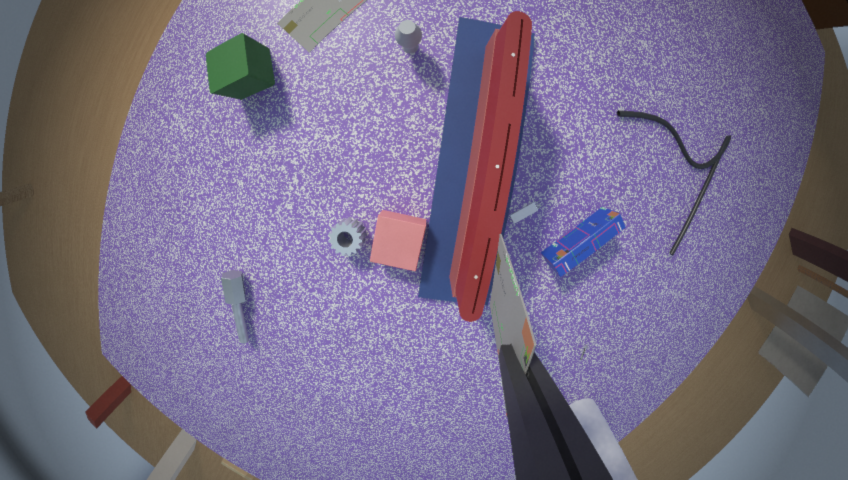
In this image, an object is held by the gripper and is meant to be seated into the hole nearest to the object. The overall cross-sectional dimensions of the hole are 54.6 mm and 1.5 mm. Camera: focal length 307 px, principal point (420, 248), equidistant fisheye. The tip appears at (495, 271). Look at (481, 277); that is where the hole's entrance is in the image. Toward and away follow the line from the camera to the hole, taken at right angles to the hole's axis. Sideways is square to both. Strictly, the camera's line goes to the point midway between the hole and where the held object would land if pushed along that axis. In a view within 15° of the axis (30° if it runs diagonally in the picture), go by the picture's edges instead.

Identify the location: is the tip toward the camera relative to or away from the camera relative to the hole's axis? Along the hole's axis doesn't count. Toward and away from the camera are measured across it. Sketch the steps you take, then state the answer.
Tip at (495, 271), hole at (481, 277)
Gap along the axis ≈ 7.1 mm
Pushed straight in, it lands at (493, 267)
Its miss has a component of 3.6 px toward the camera
Scale that way ≈ 1.39 px/mm
Offset = 3.6 / 1.39 = 2.6 mm
Answer: toward
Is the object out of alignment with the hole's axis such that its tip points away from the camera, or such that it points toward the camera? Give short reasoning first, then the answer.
Tip at (495, 271)
50 mm back along its center line: (508, 328)
If it were straight, that would be at (515, 310)
The difference has a component of 14.4 px away from the camera
At about 1.66 px/mm, that's 14.4 / 1.66 = 8.7 mm
Its back end leans asin(8.7 / 50) = 10° that way, so its tip points toward the camera
Answer: toward
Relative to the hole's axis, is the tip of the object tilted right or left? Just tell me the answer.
right
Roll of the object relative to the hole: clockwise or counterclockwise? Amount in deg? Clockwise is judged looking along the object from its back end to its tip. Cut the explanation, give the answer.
8 deg counterclockwise
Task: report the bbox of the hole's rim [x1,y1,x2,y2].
[472, 239, 490, 312]
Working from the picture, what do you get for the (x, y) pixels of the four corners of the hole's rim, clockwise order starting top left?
(488, 239), (490, 239), (474, 312), (472, 312)
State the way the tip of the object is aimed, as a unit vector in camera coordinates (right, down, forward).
[0.07, -0.50, 0.86]
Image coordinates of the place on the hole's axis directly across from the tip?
(482, 282)
